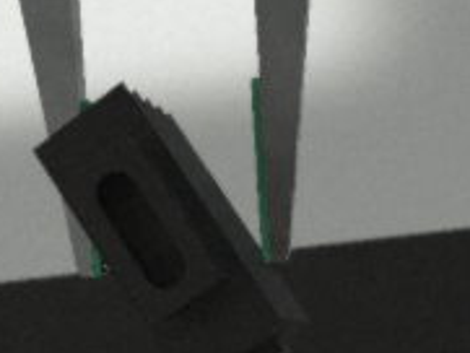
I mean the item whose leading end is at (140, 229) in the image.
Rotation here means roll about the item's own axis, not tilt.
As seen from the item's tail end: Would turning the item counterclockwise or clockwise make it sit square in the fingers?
counterclockwise
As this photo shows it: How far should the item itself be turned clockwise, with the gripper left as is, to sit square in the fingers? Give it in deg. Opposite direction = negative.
30
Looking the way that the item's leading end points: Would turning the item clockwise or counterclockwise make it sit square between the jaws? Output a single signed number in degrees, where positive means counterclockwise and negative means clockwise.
30
